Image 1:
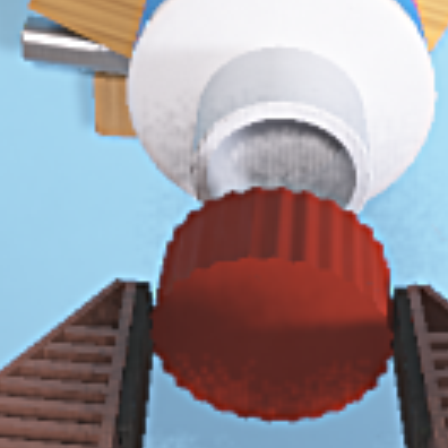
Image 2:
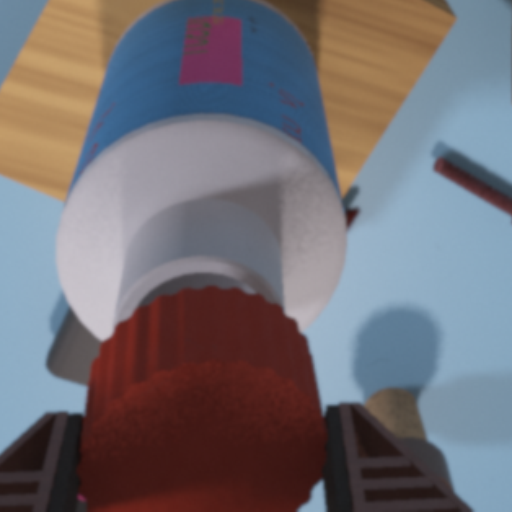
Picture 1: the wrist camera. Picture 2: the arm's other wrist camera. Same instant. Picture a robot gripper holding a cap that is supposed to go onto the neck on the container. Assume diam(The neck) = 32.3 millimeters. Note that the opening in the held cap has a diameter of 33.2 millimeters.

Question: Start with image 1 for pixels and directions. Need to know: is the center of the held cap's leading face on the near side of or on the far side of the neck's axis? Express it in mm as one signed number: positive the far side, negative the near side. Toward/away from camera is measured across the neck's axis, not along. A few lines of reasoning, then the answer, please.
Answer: Image 1: leading end at [276, 274], neck at [281, 179]
Image 2: leading end at [203, 381], neck at [200, 333]
Let g be the gap along the axis, d the offset away from image 1's camera, and s the offset to the right in image 1
s ≈ -1.1 mm
In image 1 it looks 16.0 mm out along the axis: 0.6 g + 0.8 d = 16.0
In image 2 it looks 7.4 mm out along the axis: 0.63 g - 0.78 d + 0.02 s = 7.4
Solving: g = 18.9 mm, d = 5.8 mm
Answer: 5.8

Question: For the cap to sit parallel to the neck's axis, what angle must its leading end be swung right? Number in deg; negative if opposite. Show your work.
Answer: Leading end at [276, 274]
10 mm back along its center line: [273, 314]
If it were straight, that would be at [276, 315]
The difference has a component of 3.5 px left
At about 6.38 px/mm, that's 3.5 / 6.38 = 0.5 mm
Its rear end leans asin(0.5 / 10) = 3° that way, so its leading end points right
Answer: -3
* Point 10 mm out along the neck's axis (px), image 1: [282, 214]
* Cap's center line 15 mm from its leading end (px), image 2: [205, 452]
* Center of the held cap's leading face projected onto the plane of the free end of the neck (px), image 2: [206, 306]
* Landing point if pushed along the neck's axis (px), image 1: [275, 204]
